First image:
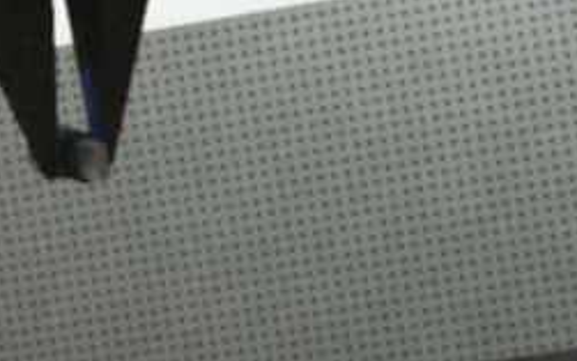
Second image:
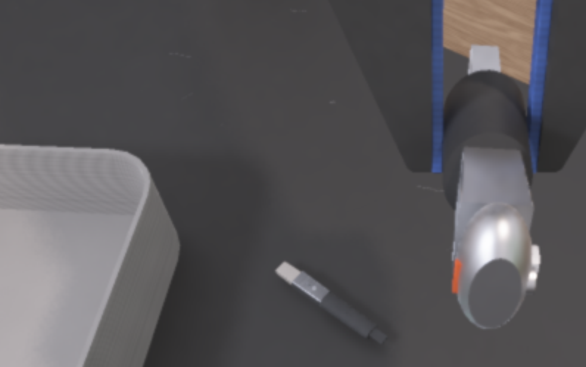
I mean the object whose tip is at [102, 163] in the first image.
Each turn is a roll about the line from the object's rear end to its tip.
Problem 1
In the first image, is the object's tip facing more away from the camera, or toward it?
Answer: toward
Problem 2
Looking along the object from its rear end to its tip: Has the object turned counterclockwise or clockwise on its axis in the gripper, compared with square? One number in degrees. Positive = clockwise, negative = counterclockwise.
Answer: 4
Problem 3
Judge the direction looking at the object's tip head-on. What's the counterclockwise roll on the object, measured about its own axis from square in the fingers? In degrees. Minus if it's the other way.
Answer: 4
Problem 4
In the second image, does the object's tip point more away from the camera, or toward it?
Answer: away
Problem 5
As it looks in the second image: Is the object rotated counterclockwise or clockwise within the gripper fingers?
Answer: clockwise
